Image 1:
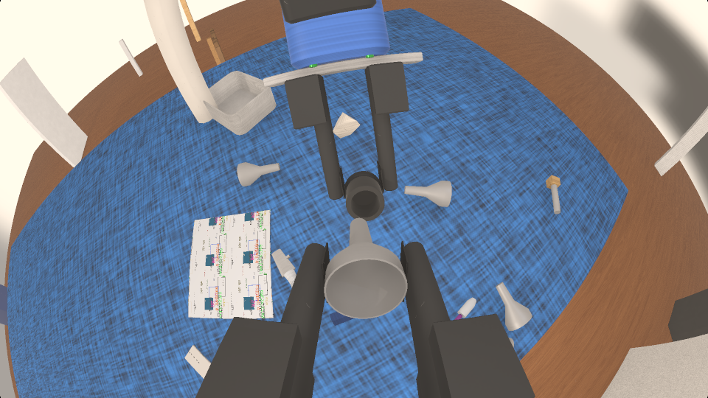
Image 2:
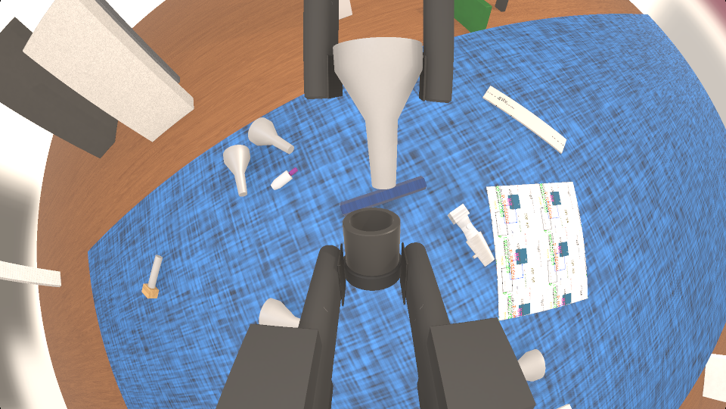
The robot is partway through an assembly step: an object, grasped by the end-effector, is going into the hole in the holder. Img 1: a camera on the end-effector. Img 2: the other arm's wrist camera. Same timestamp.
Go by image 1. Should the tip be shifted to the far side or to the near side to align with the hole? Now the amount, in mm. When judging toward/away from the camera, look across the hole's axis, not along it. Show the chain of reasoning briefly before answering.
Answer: Image 1: tip at (358, 225), hole at (365, 204)
Image 2: tip at (383, 184), hole at (371, 219)
Let g be the gap along the axis, d the offset away from image 1's camera, and s the offset to the right in image 1
s ≈ -5.6 mm
In image 1 it looks 12.5 mm out along the axis: 0.41 g + 0.91 d + 0.04 s = 12.5
In image 2 it looks 15.5 mm out along the axis: 0.88 g + 0.48 d + 0.02 s = 15.5
Solving: g = 13.4 mm, d = 7.9 mm
Final answer: 7.9 mm to the near side
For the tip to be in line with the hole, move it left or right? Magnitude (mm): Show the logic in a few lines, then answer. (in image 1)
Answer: Tip at (358, 225), hole at (365, 204)
Gap along the axis ≈ 13.4 mm
Pushed straight in, it lands at (358, 216)
Its miss has a component of 8.5 px left
Scale that way ≈ 1.51 px/mm
Offset = 8.5 / 1.51 = 5.6 mm
Final answer: 5.6 mm right
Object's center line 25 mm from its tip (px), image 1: (361, 247)
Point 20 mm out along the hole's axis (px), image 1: (367, 218)
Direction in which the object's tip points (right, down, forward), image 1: [-0.03, -0.37, 0.93]
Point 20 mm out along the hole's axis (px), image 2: (370, 176)
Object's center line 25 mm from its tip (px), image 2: (381, 128)
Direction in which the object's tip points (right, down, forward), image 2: [0.06, 0.90, 0.44]
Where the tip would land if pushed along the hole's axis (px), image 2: (384, 211)
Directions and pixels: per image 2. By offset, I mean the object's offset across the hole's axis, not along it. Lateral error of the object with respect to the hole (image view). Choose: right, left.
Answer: Right
